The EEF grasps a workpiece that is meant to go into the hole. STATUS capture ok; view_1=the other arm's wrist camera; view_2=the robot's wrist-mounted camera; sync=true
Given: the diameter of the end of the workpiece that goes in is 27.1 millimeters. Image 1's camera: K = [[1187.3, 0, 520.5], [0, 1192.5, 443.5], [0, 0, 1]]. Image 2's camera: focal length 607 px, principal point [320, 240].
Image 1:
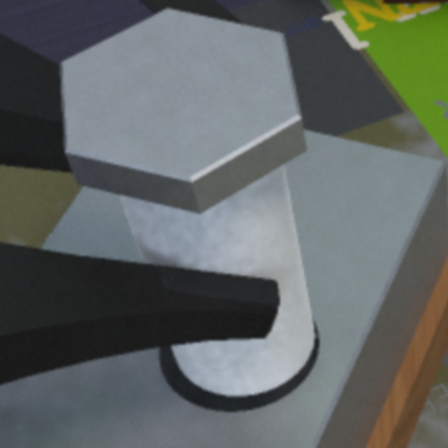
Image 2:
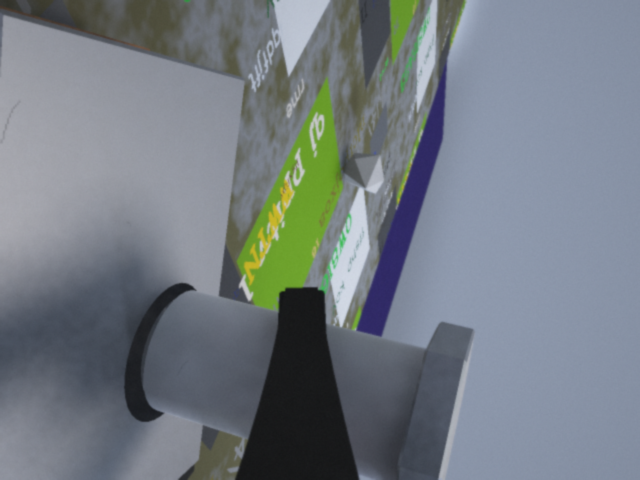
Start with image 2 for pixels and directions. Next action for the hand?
It's lined up and straight, so slide it straight in.
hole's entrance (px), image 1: [239, 346]
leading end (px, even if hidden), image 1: [246, 345]
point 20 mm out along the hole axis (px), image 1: [221, 279]
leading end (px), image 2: [171, 347]
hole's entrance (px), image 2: [168, 351]
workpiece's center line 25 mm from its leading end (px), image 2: [274, 376]
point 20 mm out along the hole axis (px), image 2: [249, 374]
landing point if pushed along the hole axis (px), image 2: [171, 347]
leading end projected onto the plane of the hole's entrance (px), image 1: [246, 346]
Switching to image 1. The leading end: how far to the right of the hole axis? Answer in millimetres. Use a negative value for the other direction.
+1.3
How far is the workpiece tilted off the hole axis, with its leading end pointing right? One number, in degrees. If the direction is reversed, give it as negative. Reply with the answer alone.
0
